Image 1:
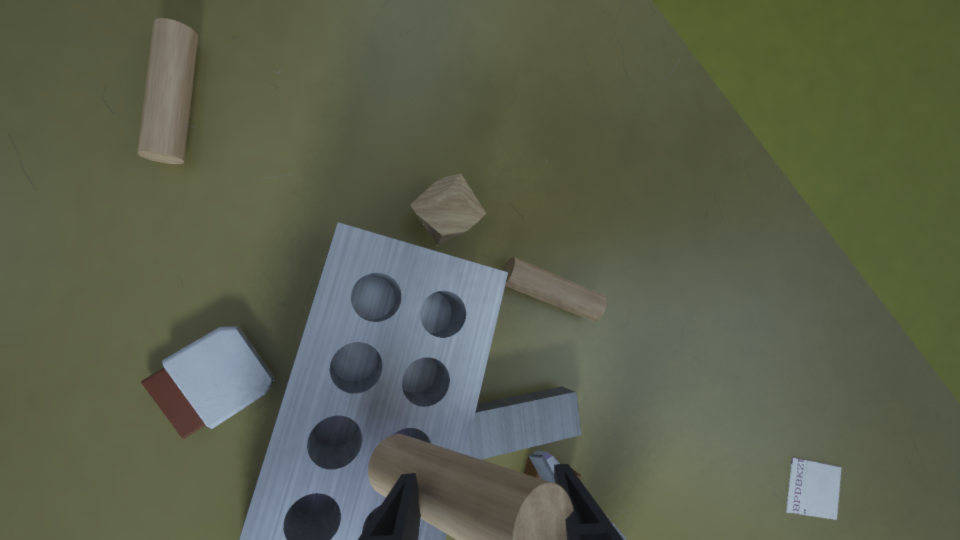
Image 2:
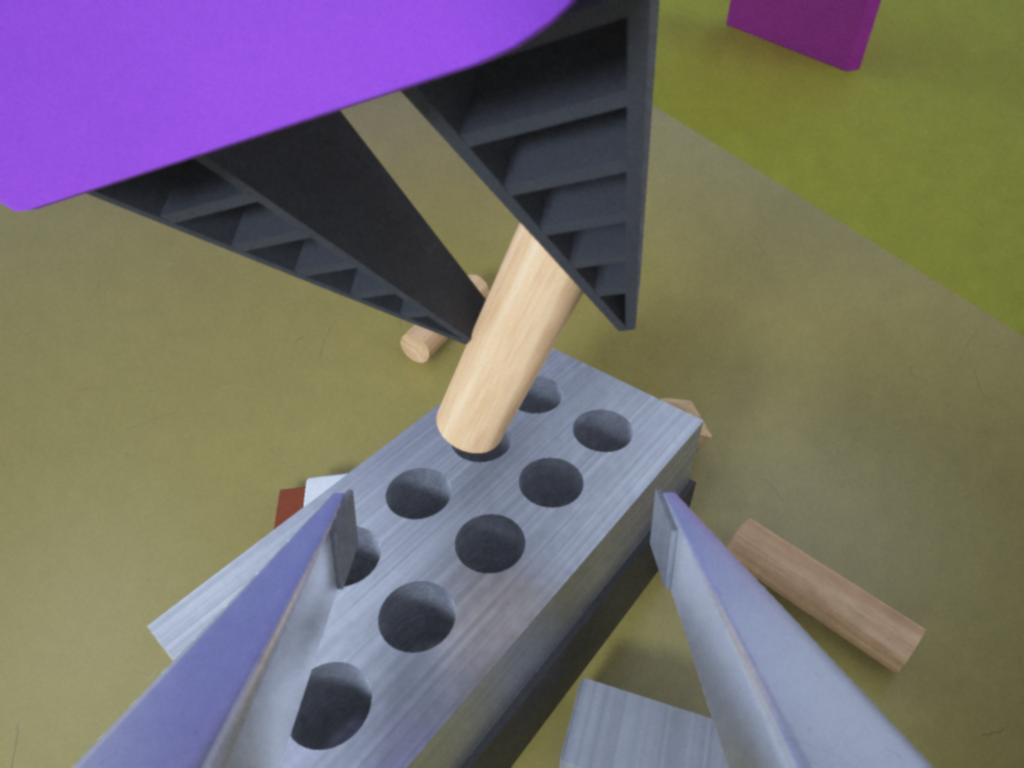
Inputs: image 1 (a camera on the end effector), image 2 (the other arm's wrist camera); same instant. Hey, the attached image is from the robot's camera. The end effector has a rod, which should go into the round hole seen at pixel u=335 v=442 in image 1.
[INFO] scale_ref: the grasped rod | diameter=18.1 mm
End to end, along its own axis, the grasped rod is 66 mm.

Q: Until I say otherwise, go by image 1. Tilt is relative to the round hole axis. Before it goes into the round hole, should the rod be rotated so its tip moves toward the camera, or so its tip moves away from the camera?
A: It should be rotated so its tip moves toward the camera.
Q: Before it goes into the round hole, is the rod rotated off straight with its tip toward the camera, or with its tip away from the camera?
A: It's rotated with its tip away from the camera.
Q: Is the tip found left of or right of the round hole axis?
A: right
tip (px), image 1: (394, 464)
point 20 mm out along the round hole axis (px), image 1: (333, 460)
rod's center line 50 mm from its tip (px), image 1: (495, 509)
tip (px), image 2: (469, 424)
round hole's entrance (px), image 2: (418, 492)
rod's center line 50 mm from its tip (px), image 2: (542, 279)
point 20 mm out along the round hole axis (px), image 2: (411, 447)
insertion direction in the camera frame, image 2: [0.01, 0.75, 0.66]
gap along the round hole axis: 34.9 mm
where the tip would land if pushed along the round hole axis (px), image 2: (476, 508)
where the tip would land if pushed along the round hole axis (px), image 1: (385, 432)
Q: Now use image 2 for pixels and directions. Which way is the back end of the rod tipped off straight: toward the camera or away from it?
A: The back end is tipped toward the camera.
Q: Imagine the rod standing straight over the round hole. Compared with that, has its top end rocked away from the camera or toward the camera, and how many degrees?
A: Toward the camera, 8 degrees.
